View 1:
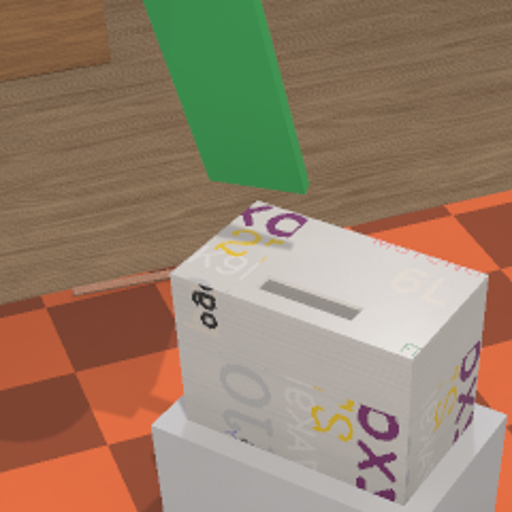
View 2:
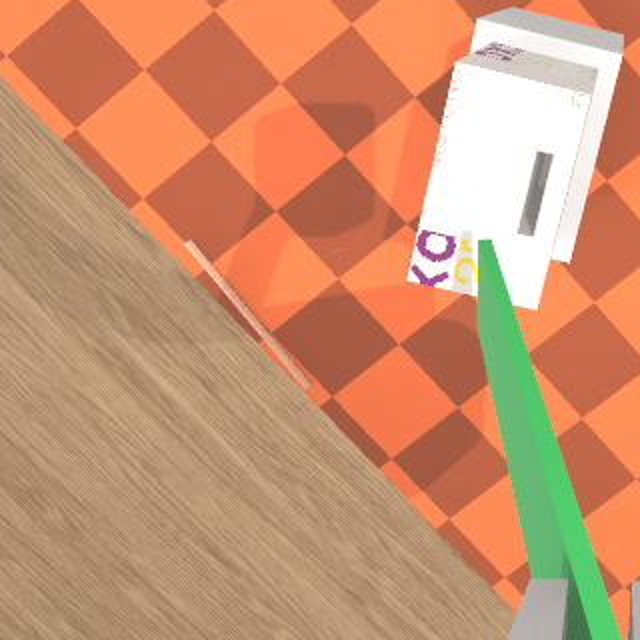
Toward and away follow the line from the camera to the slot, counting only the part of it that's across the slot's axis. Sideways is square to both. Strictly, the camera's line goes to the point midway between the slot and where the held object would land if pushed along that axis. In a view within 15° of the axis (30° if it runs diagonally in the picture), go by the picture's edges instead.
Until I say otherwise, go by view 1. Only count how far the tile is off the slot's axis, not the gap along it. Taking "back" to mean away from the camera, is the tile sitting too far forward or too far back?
too far back
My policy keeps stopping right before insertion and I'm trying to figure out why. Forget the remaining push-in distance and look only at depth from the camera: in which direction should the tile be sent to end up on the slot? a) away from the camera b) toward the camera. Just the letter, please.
b
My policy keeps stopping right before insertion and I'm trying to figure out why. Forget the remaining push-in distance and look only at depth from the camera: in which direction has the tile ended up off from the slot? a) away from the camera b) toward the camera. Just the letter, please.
a
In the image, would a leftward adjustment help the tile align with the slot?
No
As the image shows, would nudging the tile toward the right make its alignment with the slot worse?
No
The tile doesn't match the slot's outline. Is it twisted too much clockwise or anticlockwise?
anticlockwise
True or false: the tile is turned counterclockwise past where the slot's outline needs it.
True
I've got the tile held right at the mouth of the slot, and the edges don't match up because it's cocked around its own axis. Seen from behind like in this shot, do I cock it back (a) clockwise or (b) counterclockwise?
a
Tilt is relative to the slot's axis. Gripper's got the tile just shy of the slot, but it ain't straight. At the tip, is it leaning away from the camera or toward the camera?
Away
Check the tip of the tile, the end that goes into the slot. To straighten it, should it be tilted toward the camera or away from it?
Toward the camera
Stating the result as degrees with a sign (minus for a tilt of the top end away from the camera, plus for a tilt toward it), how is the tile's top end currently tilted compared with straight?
+19°
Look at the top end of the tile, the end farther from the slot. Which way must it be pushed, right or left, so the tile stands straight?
Right
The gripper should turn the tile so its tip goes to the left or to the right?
So the tip goes to the left.
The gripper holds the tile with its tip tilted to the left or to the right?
The tip is tilted to the right.
